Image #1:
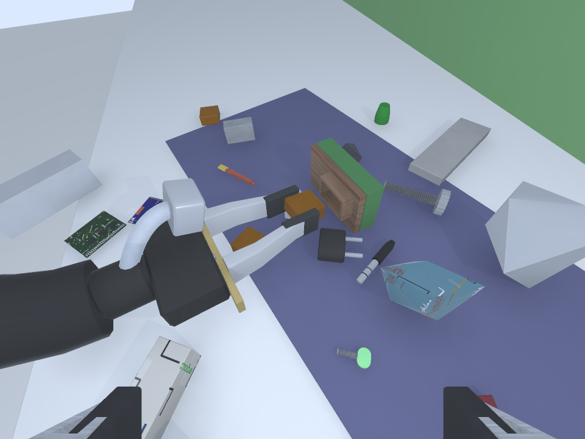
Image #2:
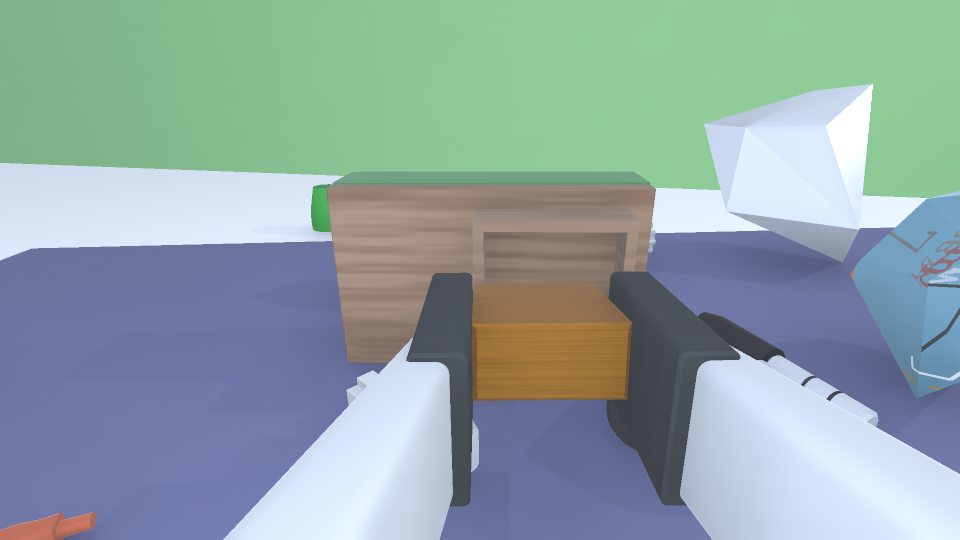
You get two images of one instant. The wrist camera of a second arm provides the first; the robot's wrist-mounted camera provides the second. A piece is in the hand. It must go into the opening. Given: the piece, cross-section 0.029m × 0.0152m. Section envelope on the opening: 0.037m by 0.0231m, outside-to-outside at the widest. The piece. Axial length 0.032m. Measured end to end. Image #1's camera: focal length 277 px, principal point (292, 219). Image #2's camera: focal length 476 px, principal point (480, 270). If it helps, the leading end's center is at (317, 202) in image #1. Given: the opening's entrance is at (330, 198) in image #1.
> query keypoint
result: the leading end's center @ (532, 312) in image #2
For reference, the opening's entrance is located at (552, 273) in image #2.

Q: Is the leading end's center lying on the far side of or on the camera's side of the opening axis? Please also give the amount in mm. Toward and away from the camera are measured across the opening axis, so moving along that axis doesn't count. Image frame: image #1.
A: 8.1 mm to the far side

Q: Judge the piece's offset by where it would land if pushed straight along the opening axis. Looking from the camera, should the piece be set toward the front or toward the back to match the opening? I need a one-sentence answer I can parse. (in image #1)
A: It should be set toward the front.

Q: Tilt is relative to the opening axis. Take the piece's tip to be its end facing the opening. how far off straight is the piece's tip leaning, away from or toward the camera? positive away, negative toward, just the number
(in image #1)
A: +9°

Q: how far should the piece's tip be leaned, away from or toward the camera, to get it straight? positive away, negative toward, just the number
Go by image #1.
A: -9°
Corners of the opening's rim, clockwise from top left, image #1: (321, 179), (341, 202), (339, 217), (320, 195)
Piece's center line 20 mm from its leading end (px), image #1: (301, 208)
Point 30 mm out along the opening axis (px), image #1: (305, 209)
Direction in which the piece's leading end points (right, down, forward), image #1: [0.85, -0.33, 0.40]
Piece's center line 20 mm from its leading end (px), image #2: (542, 340)
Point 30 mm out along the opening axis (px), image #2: (566, 326)
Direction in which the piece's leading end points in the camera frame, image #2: [0.00, -0.21, 0.98]
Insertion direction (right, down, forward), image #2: [0.05, -0.36, 0.93]
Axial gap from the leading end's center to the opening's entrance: 11.9 mm
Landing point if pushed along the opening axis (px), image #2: (529, 293)
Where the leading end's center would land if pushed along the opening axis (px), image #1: (326, 198)

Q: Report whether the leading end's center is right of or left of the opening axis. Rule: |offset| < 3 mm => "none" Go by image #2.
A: Left
